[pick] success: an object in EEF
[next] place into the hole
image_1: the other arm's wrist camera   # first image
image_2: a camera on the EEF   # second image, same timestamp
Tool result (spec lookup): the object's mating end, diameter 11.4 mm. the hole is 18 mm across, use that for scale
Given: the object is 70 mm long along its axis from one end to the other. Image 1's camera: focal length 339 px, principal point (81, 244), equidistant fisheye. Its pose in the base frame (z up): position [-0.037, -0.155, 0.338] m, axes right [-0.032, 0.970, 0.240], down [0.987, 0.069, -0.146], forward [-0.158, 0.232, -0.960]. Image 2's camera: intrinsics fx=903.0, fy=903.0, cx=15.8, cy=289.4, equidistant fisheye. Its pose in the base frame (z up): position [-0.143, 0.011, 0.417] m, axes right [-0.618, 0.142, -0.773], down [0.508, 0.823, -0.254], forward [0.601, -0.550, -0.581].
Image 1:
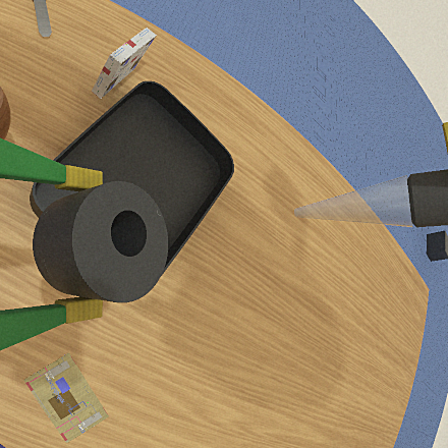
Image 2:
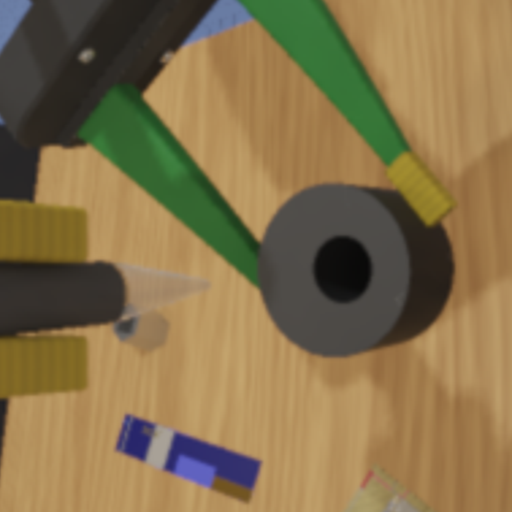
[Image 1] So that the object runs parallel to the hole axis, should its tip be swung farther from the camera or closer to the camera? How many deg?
0°
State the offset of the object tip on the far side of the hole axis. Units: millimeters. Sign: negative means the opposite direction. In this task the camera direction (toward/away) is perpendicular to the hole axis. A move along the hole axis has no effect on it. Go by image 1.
2
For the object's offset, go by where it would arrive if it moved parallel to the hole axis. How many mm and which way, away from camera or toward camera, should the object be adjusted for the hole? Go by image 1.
2 mm toward the camera.
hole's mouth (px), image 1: (129, 233)
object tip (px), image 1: (295, 213)
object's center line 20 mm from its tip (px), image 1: (367, 205)
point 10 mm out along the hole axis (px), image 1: (147, 231)
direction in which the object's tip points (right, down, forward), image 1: [-0.52, 0.04, 0.85]
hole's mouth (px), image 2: (342, 269)
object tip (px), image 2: (206, 285)
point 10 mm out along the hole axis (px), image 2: (324, 270)
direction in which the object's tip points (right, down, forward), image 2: [0.74, -0.05, 0.67]
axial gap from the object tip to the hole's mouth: 66 mm
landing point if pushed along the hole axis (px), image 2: (349, 274)
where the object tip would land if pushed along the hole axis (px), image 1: (134, 230)
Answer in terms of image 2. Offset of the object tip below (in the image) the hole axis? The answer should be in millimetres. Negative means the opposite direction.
1
